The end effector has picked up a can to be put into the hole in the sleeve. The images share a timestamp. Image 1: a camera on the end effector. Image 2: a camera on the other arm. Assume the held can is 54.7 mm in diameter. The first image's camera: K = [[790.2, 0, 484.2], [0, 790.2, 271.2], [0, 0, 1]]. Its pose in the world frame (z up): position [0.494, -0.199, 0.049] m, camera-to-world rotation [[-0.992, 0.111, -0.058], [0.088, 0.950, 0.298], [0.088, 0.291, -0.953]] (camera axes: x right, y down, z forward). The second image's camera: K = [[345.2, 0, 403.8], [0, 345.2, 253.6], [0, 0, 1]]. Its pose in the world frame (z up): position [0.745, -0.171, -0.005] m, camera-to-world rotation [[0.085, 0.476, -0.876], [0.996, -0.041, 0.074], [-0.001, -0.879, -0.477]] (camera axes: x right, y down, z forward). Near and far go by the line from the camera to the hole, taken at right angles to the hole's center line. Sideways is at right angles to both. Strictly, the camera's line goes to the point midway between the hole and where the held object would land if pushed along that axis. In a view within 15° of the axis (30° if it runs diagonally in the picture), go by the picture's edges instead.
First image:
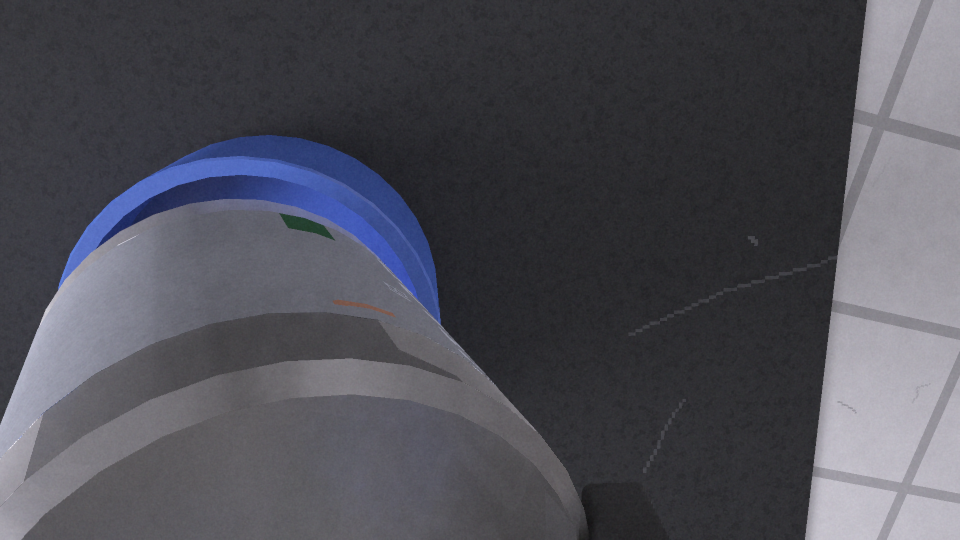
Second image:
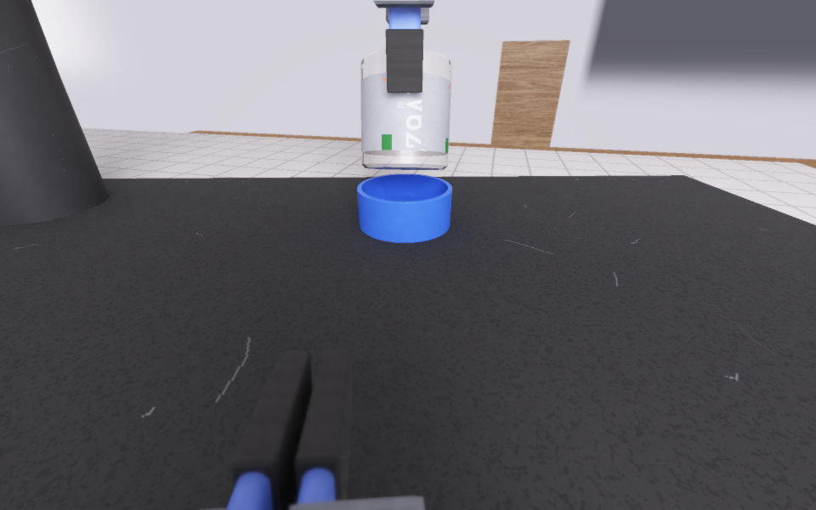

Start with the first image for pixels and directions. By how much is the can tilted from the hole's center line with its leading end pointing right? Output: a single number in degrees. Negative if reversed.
-15
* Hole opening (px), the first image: (252, 345)
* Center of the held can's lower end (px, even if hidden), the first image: (238, 375)
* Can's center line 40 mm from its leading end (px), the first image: (271, 528)
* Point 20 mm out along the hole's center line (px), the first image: (225, 400)
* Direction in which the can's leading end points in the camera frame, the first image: [-0.36, -0.29, 0.89]
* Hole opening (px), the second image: (404, 186)
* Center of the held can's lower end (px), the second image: (404, 168)
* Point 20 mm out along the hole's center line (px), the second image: (404, 155)
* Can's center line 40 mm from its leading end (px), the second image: (405, 101)
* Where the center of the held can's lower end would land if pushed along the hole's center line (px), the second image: (404, 186)
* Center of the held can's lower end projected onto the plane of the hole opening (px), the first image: (252, 345)
